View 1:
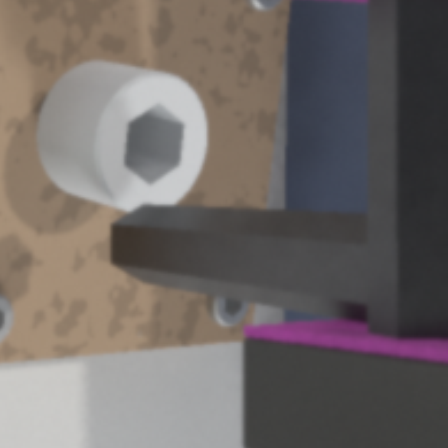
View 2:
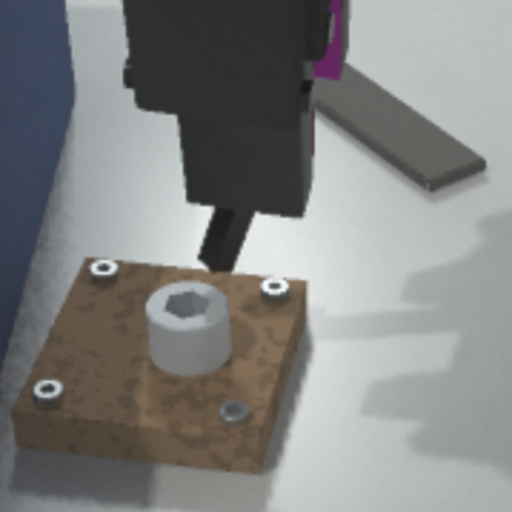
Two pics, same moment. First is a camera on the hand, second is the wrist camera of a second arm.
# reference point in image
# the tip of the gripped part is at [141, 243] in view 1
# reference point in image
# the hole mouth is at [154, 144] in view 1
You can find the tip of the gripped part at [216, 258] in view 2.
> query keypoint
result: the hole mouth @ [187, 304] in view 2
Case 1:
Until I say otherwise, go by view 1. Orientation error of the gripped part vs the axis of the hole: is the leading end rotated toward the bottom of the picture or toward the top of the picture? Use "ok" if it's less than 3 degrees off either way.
down
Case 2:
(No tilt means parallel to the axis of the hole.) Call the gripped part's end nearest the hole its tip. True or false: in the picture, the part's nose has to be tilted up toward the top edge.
True
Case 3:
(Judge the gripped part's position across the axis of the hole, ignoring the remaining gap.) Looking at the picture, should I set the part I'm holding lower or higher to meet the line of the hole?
higher
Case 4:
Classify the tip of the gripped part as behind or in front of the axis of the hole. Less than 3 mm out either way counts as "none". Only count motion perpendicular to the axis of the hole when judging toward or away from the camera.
none
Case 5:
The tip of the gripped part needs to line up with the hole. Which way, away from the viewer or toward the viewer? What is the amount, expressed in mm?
1 mm away
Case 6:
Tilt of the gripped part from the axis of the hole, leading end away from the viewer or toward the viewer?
away
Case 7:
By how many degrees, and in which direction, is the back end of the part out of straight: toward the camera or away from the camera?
21°, toward the camera
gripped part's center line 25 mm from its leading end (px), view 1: [237, 254]
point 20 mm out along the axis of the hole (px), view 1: [284, 176]
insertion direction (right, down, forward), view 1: [-0.59, -0.16, 0.79]
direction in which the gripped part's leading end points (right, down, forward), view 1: [-0.30, 0.01, 0.95]
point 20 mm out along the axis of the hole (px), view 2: [179, 214]
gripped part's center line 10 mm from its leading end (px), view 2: [229, 224]
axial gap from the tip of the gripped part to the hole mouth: 4 mm
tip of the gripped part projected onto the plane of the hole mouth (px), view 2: [217, 276]
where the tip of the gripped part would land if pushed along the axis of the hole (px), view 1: [118, 235]
